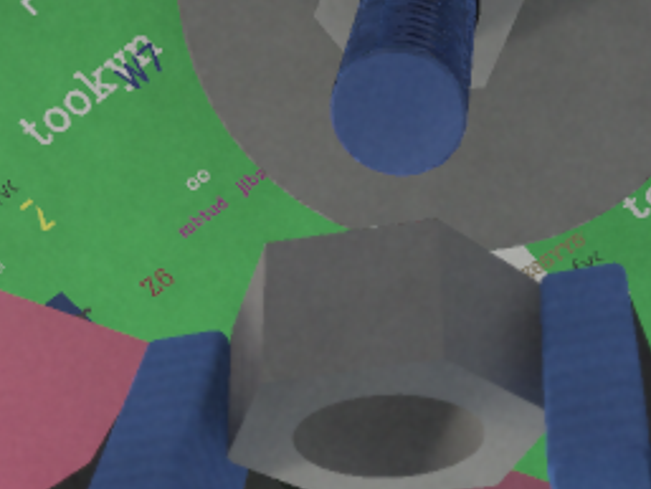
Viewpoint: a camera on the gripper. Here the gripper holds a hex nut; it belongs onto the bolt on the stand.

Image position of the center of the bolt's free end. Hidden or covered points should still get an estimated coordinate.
(398, 114)
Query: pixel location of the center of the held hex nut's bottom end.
(386, 305)
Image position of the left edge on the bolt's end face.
(334, 102)
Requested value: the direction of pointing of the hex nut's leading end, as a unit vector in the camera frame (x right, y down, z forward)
[-0.07, -0.86, 0.50]
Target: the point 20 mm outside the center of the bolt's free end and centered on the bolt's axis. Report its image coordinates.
(382, 192)
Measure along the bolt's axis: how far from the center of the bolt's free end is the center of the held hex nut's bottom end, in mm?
33 mm
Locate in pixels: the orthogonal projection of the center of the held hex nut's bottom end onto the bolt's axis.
(370, 257)
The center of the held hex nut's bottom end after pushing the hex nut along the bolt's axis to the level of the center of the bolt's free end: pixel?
(411, 155)
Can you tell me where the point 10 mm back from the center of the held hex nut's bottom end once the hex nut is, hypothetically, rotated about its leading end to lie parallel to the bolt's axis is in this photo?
(376, 364)
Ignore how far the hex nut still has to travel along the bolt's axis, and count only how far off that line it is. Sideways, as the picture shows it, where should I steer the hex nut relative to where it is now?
Further left
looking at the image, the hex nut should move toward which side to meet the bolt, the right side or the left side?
the left side
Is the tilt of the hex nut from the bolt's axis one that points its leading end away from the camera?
No
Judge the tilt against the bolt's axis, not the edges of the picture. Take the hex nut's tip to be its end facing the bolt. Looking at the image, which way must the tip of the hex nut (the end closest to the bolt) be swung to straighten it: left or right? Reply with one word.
right
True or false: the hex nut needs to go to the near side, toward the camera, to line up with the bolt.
True
